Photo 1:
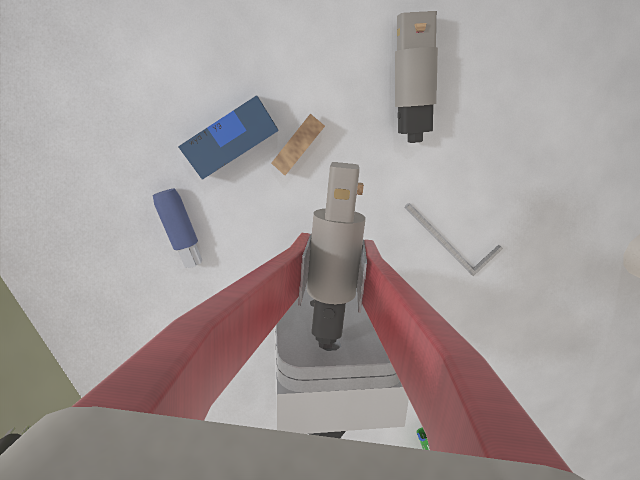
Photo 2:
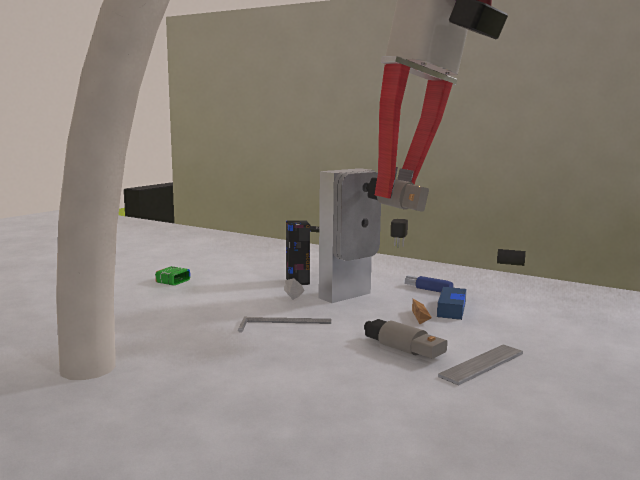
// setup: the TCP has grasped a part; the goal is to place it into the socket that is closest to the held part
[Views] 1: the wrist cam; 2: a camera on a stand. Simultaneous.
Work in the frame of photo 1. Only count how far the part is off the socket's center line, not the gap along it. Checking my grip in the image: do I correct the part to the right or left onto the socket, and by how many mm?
Right, 1.7 mm

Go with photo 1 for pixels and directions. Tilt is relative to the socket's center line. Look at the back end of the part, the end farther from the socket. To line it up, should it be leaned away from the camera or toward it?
Toward it

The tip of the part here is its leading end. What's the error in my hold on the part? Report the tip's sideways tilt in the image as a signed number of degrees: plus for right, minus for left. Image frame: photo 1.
-3°
